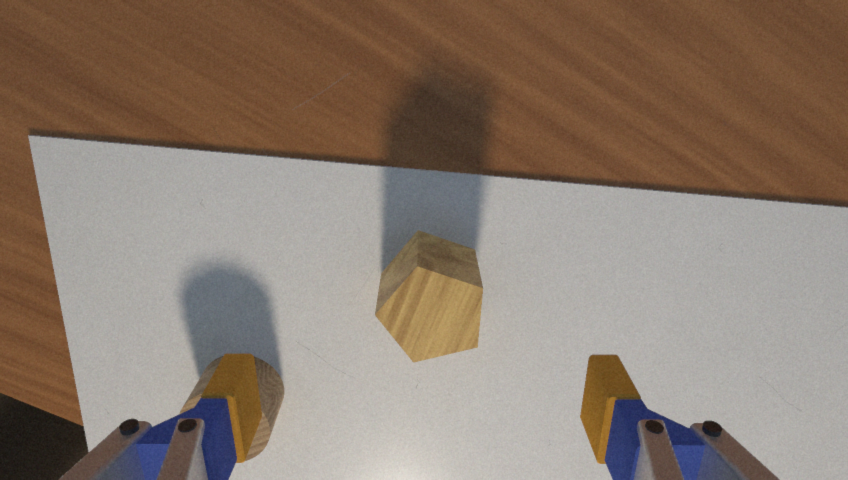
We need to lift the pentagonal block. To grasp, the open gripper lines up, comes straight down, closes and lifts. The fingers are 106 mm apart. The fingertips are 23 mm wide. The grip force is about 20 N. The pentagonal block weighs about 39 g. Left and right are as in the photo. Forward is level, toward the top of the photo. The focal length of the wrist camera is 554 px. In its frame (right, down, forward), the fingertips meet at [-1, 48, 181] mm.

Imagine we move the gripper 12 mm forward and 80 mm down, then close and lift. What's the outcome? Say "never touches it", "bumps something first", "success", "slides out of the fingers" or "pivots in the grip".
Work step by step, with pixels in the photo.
Open fingertips: [305, 250] and [540, 251]
Their height above the table: 24 mm
Way in: clear.
The fingers overlap it by 16 mm from their tips.
Width at the pads: 35 mm
Once gripped, the pads press on it about 20° from head-on.
Weight: about 39 g
Center of mass: [432, 294], 19 mm horizontally from the middle of where it's gripped
The pads can hold that.
Answer: success
